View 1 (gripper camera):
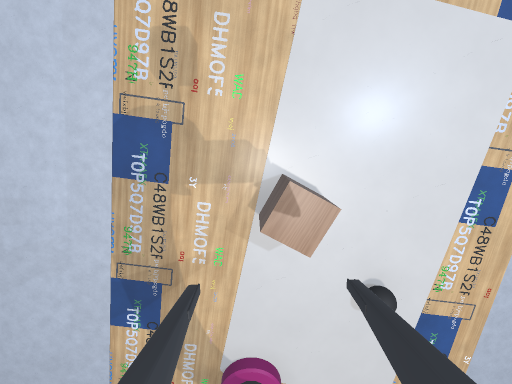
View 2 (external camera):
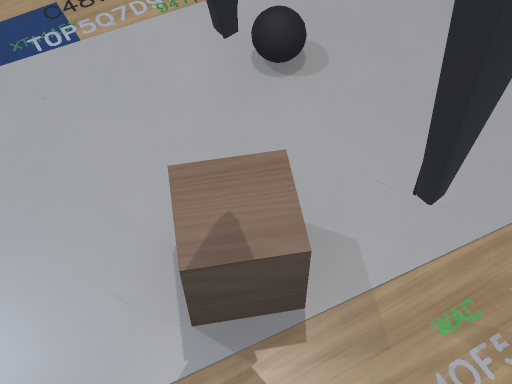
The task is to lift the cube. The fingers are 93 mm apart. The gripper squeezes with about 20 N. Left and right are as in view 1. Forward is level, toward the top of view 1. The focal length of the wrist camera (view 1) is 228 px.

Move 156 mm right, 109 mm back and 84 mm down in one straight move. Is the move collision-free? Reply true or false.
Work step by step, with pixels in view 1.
Path of the gripper's tip: (273, 285) to (407, 327)
Height above the table: 151 mm to 67 mm
Nothing is in the way.
Answer: true
